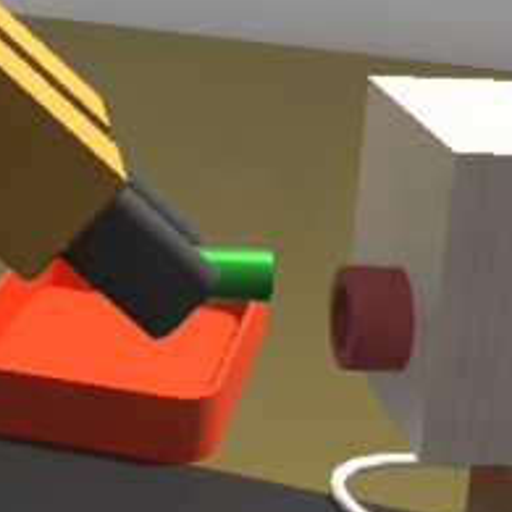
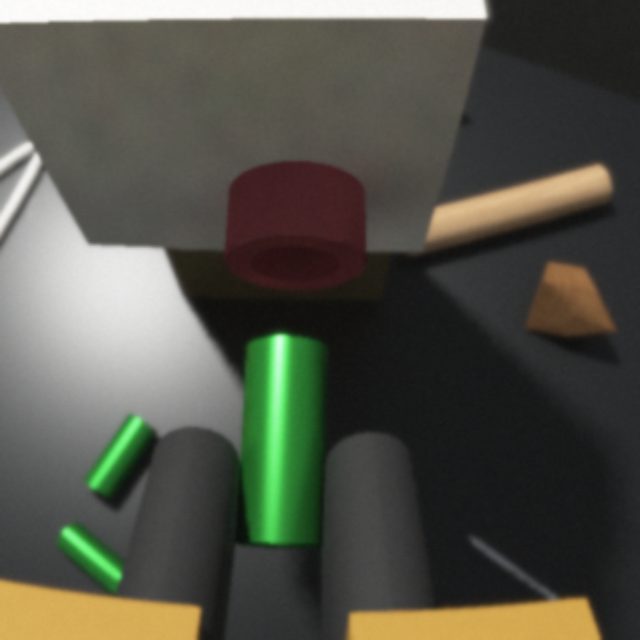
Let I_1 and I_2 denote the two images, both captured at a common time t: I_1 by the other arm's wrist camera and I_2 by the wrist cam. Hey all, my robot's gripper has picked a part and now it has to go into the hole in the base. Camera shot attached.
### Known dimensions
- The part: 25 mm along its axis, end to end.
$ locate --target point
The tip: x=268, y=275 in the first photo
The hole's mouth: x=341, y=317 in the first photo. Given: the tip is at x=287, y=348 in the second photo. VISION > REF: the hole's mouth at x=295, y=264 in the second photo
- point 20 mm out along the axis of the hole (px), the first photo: x=239, y=315
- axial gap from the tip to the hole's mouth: 15 mm
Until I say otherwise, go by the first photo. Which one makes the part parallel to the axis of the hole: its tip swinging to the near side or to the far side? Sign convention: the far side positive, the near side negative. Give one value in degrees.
0
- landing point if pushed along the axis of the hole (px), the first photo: x=345, y=277
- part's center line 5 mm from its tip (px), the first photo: x=242, y=274
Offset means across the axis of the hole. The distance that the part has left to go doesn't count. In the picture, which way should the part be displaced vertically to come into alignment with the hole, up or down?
Down
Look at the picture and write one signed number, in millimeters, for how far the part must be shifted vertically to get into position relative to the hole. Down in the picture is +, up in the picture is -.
+8 mm
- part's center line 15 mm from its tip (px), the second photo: x=282, y=466
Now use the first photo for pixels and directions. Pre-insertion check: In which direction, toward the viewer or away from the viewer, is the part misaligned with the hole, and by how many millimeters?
Toward the viewer, 2 mm
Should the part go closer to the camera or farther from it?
Farther
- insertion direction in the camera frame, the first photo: [1.00, 0.03, 0.06]
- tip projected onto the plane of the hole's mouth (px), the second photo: x=290, y=240
